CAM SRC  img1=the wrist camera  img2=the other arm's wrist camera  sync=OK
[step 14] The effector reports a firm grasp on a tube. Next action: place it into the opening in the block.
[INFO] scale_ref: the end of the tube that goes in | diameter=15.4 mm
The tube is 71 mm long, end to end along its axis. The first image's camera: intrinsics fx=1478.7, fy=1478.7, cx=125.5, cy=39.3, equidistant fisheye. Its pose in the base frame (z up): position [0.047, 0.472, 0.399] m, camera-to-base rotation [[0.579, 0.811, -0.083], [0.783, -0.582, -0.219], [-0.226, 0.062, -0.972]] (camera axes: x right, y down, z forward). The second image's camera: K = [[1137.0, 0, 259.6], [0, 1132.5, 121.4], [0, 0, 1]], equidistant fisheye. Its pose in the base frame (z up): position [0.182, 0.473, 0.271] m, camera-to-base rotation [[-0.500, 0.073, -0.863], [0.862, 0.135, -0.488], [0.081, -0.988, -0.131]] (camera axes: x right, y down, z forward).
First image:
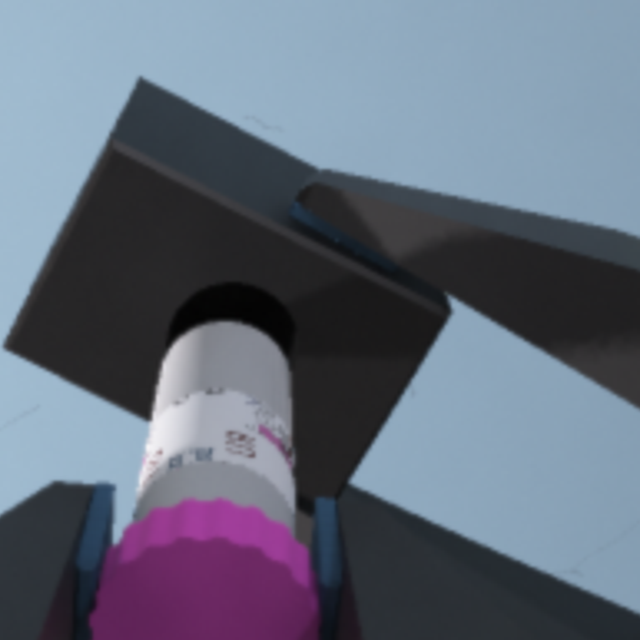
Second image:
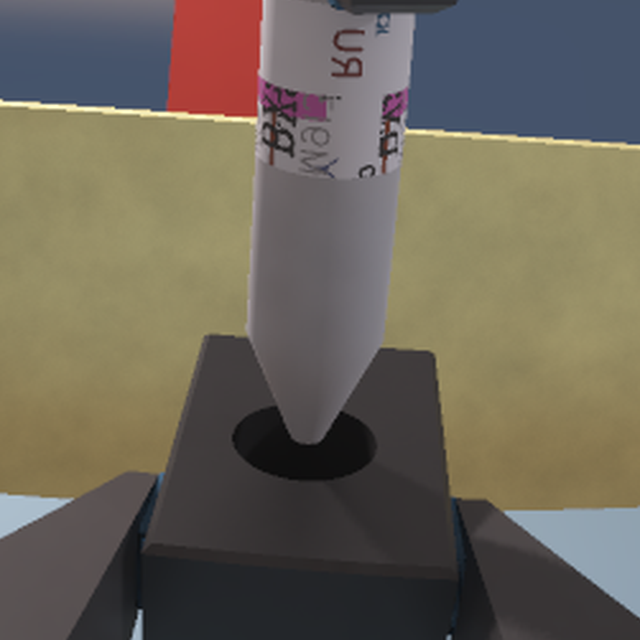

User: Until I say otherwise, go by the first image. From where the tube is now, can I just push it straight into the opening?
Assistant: No. Move the tube 0.6 mm right. Then push it straight in.
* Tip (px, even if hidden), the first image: [228, 342]
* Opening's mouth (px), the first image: [232, 344]
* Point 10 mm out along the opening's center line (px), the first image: [230, 373]
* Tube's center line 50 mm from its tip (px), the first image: [213, 523]
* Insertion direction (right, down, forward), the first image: [0.09, -0.15, 0.98]
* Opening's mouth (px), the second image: [304, 440]
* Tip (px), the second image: [306, 435]
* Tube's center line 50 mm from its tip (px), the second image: [338, 12]
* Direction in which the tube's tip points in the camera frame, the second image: [-0.05, 0.96, 0.29]
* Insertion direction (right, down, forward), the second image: [-0.05, 0.96, 0.29]
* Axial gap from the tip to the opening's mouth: 0.3 mm
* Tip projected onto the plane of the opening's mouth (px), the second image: [306, 437]
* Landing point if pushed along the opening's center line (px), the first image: [228, 341]
